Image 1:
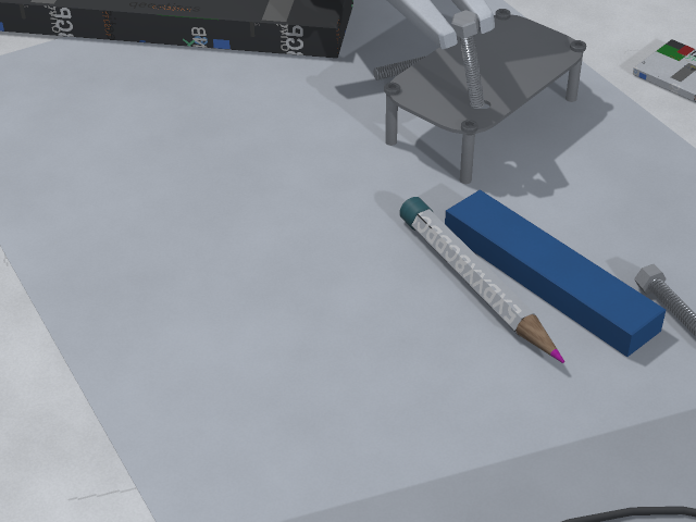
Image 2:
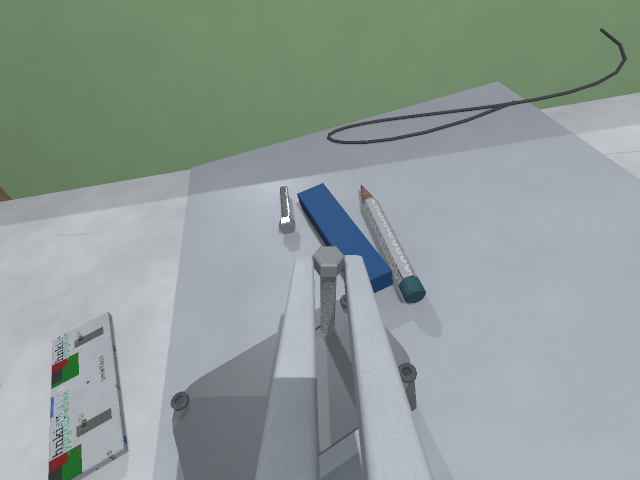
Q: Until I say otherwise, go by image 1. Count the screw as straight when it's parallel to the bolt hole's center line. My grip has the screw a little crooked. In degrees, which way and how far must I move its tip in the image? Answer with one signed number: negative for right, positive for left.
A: 10°

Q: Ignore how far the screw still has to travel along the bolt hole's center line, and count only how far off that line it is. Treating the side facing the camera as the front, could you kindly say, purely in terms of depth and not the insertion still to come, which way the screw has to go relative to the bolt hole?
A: Toward the back

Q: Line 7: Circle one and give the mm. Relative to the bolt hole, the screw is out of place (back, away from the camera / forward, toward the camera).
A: Forward, toward the camera, 1 mm

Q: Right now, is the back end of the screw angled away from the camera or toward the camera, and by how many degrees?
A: Toward the camera, 6 degrees

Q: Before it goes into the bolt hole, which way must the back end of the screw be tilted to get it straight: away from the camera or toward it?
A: The back end must be tilted 6° away from the camera.

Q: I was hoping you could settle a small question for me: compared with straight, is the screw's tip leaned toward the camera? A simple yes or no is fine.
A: No

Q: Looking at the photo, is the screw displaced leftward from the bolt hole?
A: Yes
